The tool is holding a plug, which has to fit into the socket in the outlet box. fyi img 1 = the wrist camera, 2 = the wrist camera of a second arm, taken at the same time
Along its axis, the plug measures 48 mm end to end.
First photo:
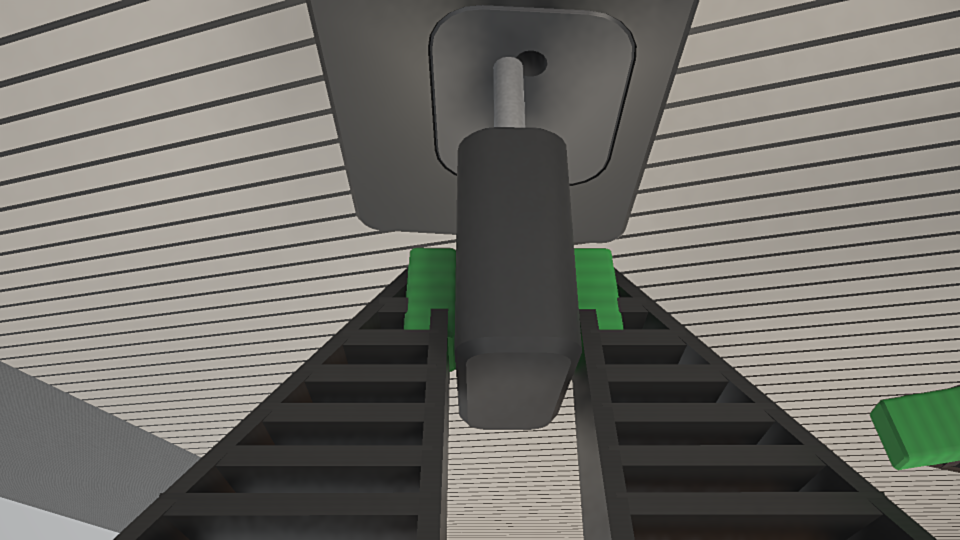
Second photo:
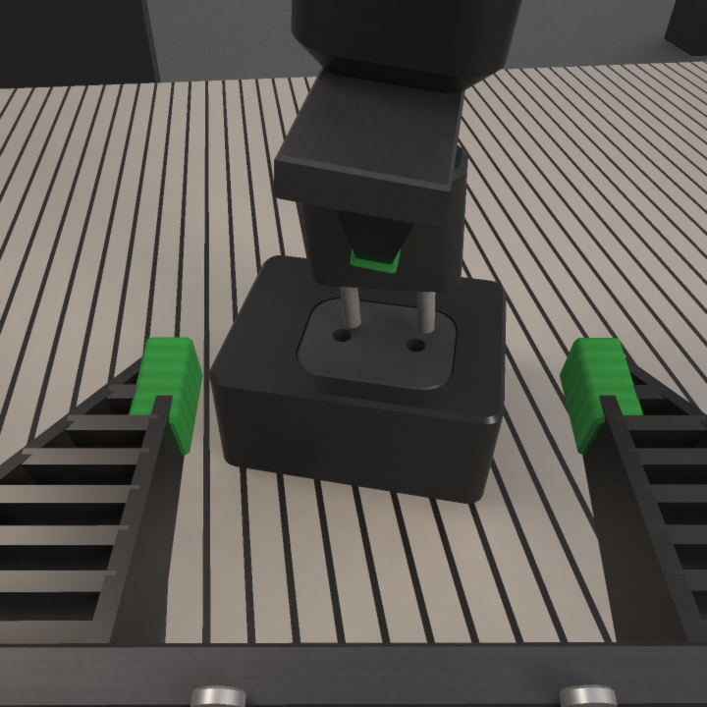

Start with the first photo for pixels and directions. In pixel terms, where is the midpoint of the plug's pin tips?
(505, 107)

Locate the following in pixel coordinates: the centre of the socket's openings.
(526, 108)

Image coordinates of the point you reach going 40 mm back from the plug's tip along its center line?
(511, 339)

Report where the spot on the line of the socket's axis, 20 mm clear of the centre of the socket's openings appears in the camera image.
(522, 205)

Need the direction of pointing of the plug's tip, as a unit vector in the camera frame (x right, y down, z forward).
[0.00, -0.88, 0.47]

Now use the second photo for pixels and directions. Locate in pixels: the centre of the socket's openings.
(378, 340)

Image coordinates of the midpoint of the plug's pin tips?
(388, 326)

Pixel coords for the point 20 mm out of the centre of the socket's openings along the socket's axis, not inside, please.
(382, 275)

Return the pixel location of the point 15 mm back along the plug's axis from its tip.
(386, 280)

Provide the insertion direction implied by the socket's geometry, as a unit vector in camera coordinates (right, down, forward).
[-0.02, 0.74, 0.67]

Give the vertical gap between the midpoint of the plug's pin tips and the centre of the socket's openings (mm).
2.1 mm

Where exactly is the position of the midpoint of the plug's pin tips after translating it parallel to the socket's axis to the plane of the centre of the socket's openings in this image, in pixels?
(388, 332)

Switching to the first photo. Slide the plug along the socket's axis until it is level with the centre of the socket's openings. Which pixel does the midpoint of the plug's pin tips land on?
(505, 98)

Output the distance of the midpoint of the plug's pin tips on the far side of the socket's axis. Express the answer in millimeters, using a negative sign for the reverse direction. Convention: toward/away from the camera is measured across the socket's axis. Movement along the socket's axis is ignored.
-2.1

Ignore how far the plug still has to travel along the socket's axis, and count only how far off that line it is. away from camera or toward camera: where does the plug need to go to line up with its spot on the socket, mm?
away from camera, 2.1 mm

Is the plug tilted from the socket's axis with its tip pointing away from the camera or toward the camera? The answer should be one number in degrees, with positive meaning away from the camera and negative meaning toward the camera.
-5

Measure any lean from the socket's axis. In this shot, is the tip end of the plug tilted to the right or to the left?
It's tilted to the left.

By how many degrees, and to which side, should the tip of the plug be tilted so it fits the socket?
4° to the right

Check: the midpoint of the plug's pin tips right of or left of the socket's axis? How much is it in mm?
Left, 3.4 mm
